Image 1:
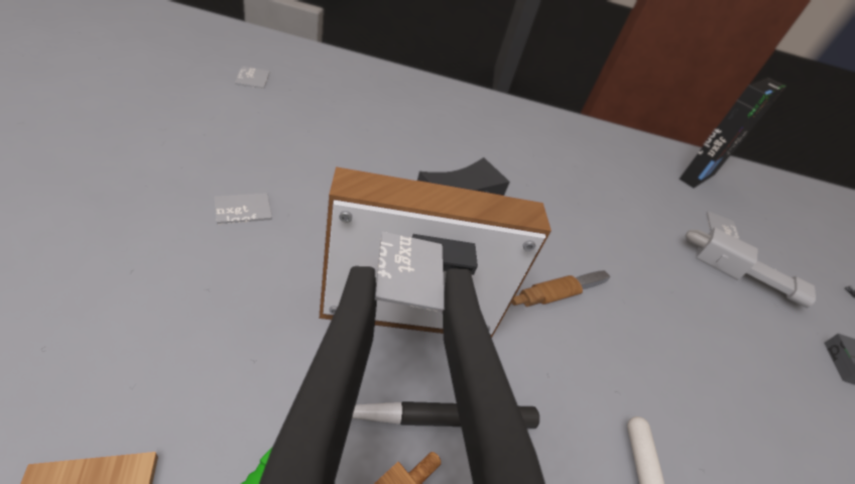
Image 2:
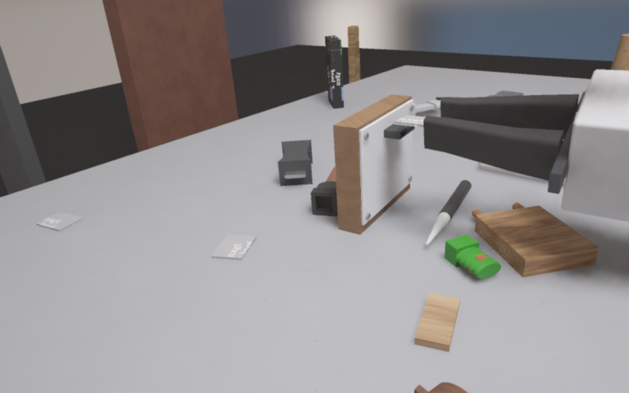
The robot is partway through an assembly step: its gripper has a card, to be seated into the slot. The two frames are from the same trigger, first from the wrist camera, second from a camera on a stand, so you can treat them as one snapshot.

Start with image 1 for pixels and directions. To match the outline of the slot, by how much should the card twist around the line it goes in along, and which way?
Anticlockwise, 5°.
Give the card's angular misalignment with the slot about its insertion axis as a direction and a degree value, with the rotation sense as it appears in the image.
clockwise 5 deg
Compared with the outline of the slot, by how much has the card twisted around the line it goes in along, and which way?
Clockwise, 5°.
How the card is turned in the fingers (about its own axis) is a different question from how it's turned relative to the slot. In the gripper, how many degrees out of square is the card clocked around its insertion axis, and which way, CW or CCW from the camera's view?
14° CW
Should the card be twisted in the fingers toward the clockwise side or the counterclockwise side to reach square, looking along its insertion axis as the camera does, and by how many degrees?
the counterclockwise side, 14 degrees
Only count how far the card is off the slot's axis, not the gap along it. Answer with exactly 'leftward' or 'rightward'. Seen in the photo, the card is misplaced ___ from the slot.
leftward
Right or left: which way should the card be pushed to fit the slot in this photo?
It should be pushed to the right.
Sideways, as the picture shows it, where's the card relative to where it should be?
Too far left
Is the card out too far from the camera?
No
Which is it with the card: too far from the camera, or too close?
Too close to the camera, 17 mm.
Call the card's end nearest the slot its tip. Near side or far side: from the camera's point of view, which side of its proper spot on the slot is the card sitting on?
Near side
